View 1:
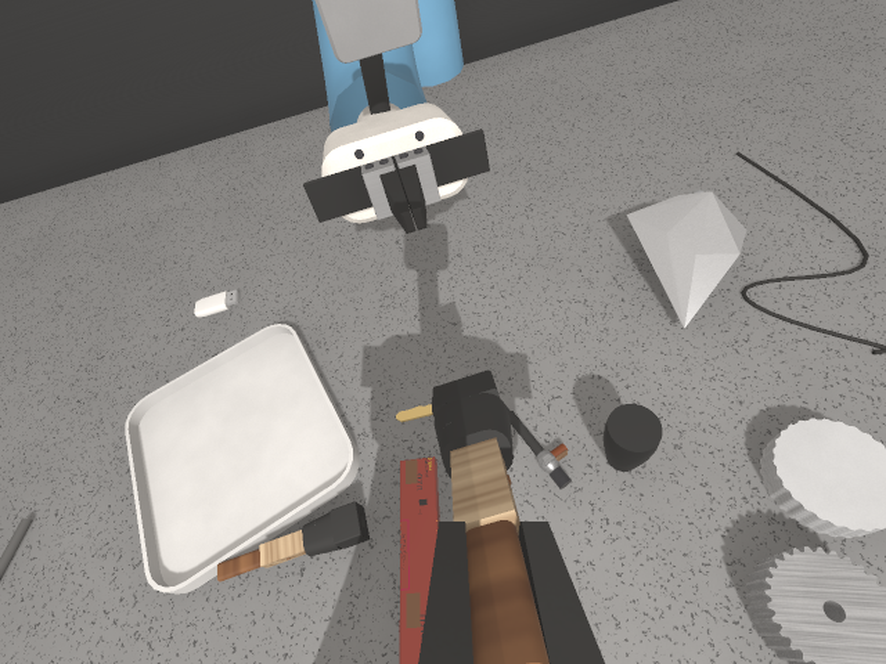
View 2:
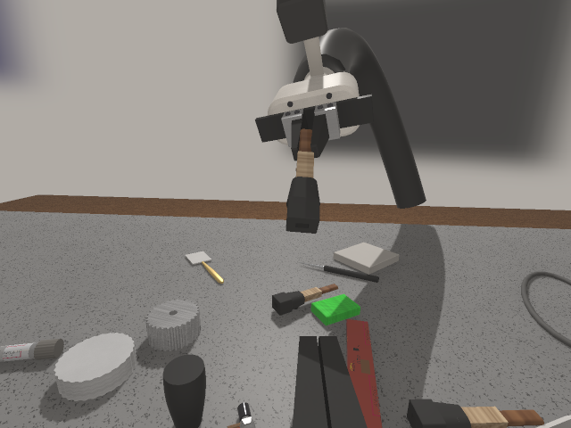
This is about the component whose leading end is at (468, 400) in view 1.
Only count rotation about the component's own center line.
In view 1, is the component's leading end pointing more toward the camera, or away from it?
away

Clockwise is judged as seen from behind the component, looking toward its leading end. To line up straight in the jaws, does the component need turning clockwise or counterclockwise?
clockwise
